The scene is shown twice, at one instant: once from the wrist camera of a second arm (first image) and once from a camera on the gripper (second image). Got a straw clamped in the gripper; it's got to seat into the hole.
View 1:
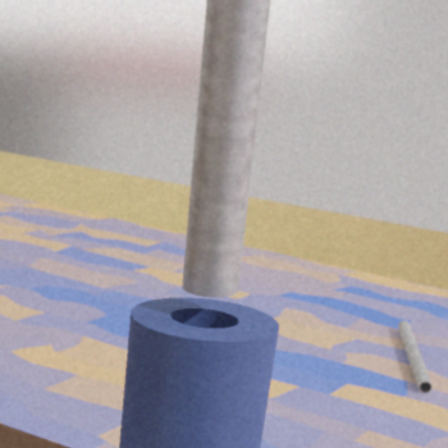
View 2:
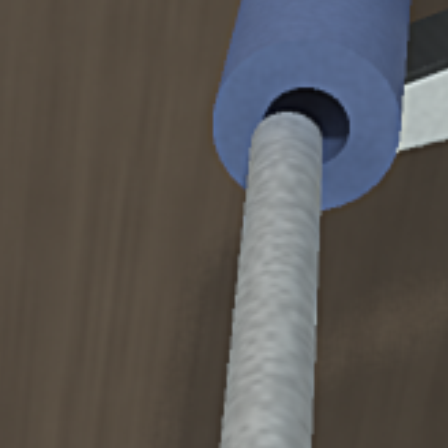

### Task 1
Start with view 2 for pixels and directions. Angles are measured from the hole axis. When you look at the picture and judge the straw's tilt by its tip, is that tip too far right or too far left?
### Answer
The tip is too far left.
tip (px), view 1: (209, 288)
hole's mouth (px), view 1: (204, 318)
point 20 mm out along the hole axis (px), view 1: (233, 76)
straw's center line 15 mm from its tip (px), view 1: (227, 111)
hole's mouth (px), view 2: (305, 127)
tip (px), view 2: (286, 144)
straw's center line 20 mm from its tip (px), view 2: (276, 291)
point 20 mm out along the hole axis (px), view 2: (282, 268)
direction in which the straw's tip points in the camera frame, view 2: [0.12, -0.58, 0.81]
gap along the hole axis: 2.4 mm
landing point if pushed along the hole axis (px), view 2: (289, 129)
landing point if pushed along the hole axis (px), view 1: (206, 314)
